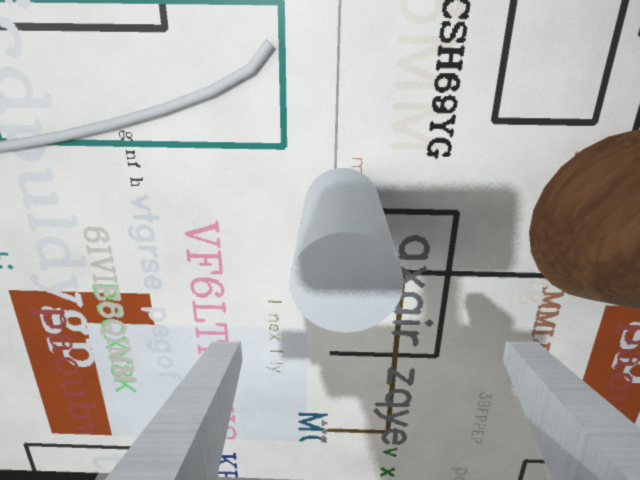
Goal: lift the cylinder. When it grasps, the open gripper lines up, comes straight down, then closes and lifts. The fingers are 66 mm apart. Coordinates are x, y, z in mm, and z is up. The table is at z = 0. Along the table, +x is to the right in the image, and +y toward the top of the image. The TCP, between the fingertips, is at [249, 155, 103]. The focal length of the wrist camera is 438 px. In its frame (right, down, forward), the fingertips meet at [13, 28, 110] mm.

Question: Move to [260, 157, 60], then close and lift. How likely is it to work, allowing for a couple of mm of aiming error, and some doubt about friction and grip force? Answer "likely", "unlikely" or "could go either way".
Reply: could go either way

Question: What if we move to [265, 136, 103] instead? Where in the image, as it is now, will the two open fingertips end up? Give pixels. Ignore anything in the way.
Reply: [306, 408] and [554, 409]

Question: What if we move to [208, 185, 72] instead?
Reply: [116, 199] and [340, 197]

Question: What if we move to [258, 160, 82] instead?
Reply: [286, 291] and [514, 290]
